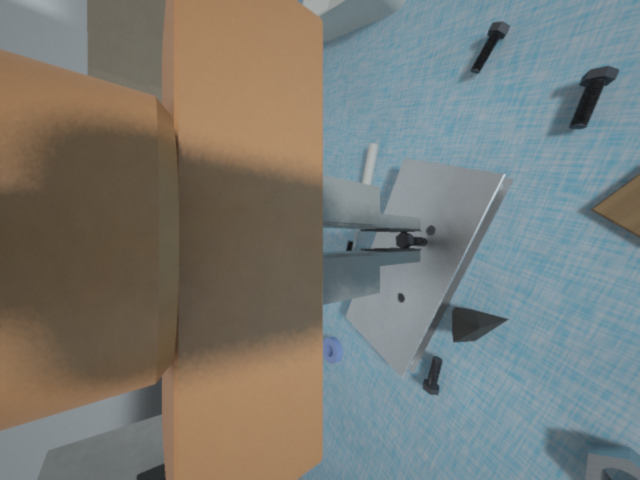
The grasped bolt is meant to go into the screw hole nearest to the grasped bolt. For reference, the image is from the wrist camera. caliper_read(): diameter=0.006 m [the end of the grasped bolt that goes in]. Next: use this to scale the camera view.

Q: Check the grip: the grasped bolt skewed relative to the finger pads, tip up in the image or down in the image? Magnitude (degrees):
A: Down, 3°
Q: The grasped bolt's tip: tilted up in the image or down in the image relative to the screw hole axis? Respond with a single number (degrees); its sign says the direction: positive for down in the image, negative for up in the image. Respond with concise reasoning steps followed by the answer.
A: Tip at (423, 242)
20 mm back along its center line: (404, 240)
If it were straight, that would be at (404, 240)
The difference has a component of 0.0 px down in the image
At about 1.7 px/mm, that's 0.0 / 1.7 = 0.0 mm
Its rear end leans asin(0.0 / 20) = 0° that way
=> 0
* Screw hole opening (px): (430, 230)
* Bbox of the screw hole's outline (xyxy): [425, 225, 435, 235]
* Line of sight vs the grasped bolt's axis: 31°
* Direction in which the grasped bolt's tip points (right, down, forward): [0.81, 0.05, 0.58]
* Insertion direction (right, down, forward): [0.81, 0.05, 0.58]
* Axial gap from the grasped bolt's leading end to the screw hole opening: 2.1 mm
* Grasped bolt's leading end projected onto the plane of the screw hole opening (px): (425, 242)
